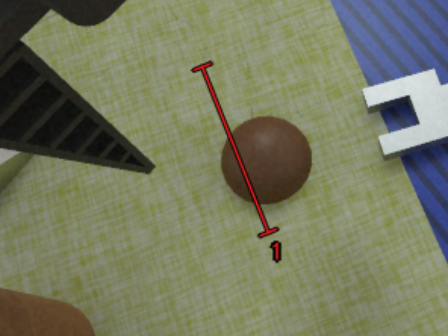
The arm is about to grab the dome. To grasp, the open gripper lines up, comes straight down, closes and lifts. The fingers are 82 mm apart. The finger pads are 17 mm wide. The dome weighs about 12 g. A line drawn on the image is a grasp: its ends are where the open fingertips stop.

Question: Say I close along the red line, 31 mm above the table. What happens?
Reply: The fingers miss it, and close on air.
